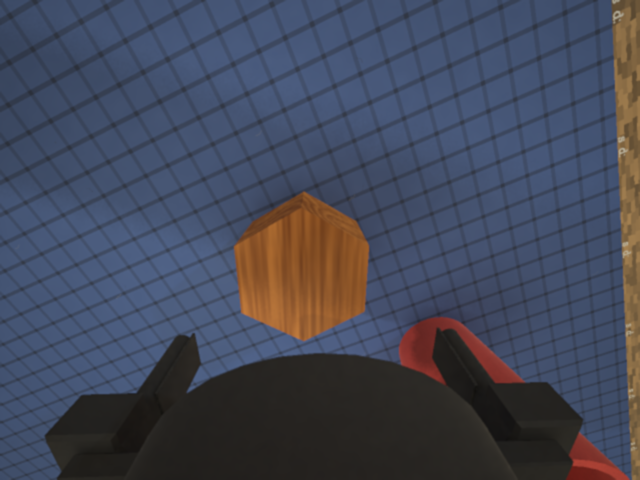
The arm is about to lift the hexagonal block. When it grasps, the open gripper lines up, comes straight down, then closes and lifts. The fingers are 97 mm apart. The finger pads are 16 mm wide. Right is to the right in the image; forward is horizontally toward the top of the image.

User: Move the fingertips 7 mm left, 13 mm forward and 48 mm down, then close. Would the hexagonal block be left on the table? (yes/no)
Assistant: no

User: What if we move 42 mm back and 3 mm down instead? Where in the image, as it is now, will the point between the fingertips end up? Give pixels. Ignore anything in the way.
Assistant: (317, 411)

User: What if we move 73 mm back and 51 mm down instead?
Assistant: (316, 379)
